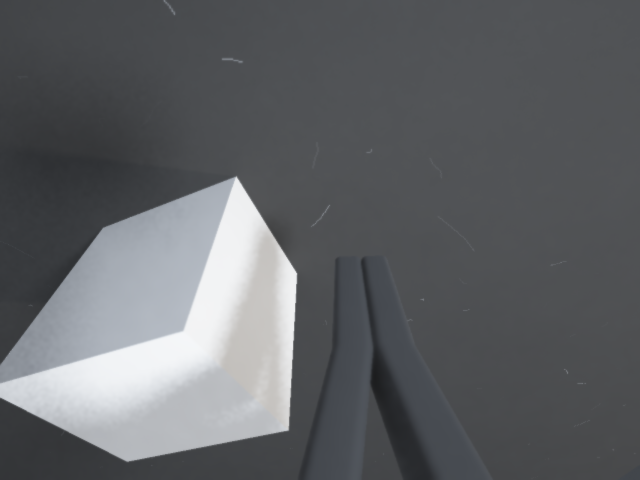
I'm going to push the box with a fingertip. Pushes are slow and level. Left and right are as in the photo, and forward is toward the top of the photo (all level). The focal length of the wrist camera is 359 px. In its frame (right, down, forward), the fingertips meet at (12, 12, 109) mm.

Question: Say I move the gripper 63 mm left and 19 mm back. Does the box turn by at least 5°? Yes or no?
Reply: Yes

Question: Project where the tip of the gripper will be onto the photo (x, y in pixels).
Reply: (166, 320)

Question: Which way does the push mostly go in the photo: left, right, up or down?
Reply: left

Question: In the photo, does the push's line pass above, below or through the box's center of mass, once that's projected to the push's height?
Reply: Above it

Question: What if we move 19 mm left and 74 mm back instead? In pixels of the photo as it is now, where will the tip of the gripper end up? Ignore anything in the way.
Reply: (303, 400)

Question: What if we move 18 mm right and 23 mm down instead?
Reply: (404, 232)

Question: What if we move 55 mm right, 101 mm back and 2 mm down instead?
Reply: (457, 421)

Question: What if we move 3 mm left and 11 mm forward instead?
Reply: (353, 253)
